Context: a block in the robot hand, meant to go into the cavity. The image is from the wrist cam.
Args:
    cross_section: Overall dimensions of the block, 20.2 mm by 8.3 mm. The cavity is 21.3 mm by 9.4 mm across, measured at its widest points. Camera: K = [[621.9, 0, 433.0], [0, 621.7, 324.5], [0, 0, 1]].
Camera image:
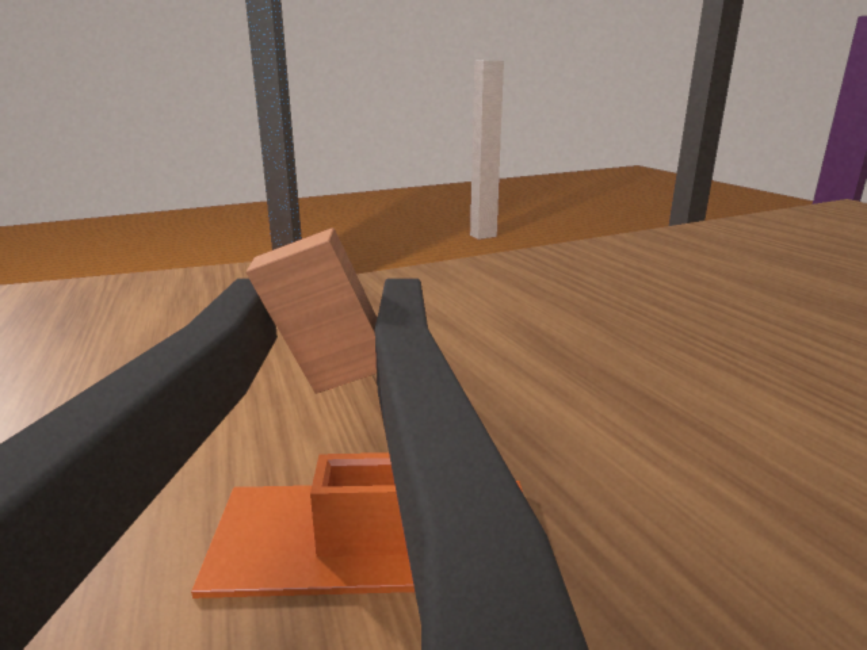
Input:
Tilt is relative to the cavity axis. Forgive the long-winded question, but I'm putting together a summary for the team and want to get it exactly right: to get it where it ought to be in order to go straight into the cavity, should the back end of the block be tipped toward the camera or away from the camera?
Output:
Away
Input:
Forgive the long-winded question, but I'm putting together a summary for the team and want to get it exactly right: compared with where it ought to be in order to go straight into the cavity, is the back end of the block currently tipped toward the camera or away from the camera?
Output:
Toward
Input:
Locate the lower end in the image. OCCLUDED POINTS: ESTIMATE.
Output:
x=355, y=372
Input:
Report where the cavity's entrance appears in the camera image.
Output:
x=369, y=471
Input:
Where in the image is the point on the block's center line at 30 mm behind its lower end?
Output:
x=300, y=268
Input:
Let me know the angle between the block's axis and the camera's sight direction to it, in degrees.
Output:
62°
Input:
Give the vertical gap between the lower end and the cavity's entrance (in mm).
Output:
30.5 mm
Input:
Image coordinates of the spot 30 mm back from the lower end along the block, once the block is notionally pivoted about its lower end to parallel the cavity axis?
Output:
x=348, y=256
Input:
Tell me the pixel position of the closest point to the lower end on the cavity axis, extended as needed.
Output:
x=364, y=370
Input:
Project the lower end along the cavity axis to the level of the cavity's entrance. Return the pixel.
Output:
x=360, y=473
